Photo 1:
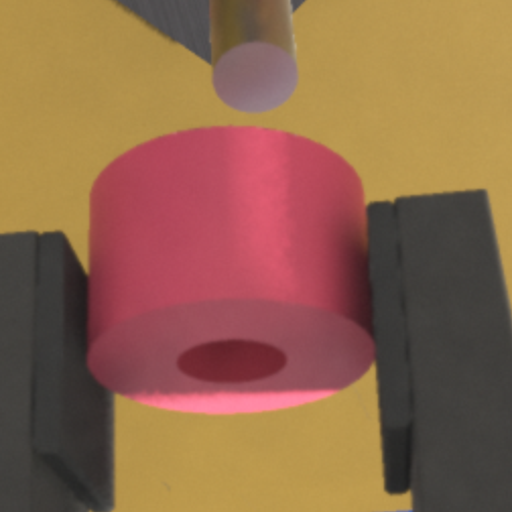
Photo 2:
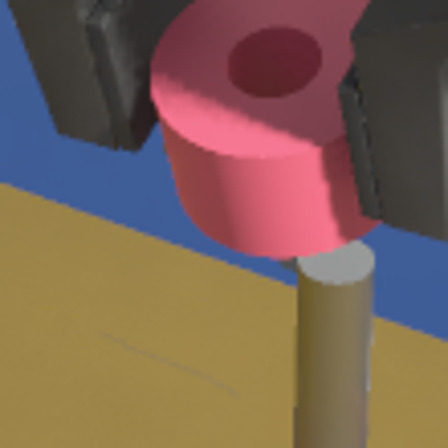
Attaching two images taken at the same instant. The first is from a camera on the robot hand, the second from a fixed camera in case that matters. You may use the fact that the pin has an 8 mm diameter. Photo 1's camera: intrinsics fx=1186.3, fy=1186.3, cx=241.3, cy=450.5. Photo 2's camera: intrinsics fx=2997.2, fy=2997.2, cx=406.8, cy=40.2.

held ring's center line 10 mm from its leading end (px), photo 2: (282, 98)
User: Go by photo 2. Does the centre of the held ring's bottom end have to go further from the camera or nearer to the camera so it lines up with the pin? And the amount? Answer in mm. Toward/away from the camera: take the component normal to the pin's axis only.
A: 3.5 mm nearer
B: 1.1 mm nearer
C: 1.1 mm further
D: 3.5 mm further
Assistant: C
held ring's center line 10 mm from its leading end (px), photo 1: (230, 305)
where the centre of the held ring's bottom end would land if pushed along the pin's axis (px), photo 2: (293, 265)
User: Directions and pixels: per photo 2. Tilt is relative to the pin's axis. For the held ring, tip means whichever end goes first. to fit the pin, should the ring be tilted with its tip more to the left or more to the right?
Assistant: left
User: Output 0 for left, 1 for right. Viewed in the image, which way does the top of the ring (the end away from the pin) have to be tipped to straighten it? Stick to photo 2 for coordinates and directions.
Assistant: 1
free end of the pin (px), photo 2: (336, 259)
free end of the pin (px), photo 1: (255, 78)
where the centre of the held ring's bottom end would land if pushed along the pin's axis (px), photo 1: (222, 107)
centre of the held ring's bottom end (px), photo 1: (226, 203)
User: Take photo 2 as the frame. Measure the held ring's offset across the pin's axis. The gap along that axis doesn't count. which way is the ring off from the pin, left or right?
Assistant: left
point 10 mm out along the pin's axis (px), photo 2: (339, 182)
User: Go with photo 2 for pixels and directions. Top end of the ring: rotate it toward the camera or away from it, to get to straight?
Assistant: Away
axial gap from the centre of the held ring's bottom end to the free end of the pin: 12.8 mm
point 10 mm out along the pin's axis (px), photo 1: (260, 152)
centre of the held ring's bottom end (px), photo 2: (296, 165)
